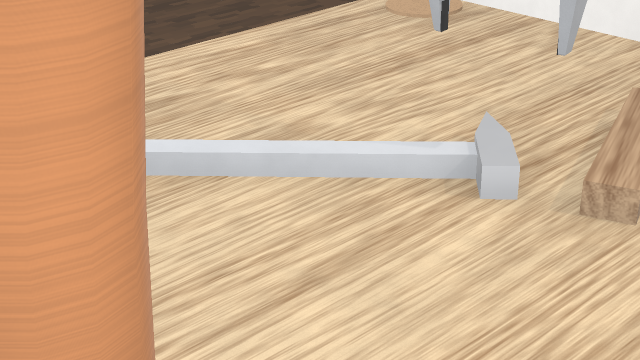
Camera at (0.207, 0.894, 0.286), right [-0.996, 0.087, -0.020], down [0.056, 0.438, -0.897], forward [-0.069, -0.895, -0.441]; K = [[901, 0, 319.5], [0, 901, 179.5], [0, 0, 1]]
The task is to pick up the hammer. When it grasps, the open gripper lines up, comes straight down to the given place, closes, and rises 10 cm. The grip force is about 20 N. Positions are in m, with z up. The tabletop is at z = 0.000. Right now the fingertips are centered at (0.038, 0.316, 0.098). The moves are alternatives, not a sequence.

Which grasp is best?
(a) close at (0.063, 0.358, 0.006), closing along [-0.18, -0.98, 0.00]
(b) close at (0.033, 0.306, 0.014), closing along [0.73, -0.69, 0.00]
(b)

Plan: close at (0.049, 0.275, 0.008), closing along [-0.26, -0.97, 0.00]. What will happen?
A finger hits the hammer on the way in.

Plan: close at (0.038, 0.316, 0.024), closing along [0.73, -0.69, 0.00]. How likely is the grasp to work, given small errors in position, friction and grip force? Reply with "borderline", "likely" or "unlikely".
borderline

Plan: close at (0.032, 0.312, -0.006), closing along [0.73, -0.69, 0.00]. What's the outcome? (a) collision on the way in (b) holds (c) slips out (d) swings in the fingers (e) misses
a

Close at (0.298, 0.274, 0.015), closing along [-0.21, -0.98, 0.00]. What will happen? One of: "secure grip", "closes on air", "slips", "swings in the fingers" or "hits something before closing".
swings in the fingers

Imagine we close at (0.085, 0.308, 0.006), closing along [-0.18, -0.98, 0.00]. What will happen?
It's held firmly, and lifts cleanly.
